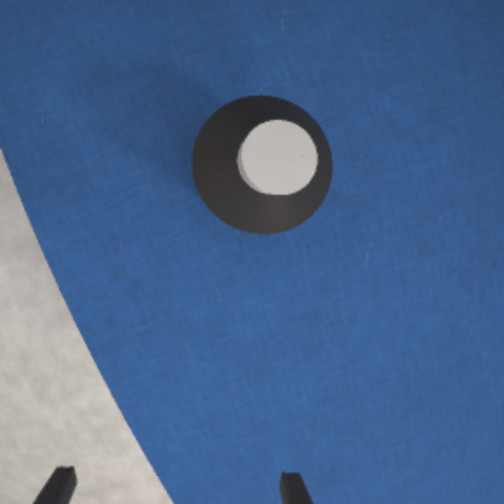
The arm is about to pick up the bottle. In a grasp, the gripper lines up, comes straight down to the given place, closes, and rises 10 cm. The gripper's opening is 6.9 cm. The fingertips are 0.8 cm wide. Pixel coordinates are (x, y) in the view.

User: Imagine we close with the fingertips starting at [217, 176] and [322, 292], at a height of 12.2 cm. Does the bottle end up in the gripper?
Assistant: No.
